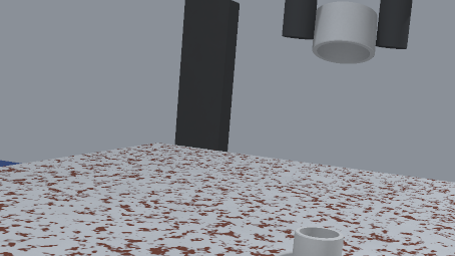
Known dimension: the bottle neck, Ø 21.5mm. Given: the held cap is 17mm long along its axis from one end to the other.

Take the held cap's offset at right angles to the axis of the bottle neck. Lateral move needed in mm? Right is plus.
-2.4 mm

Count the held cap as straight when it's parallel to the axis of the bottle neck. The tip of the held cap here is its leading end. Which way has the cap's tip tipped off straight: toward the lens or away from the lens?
Toward the lens, by 18.8°.
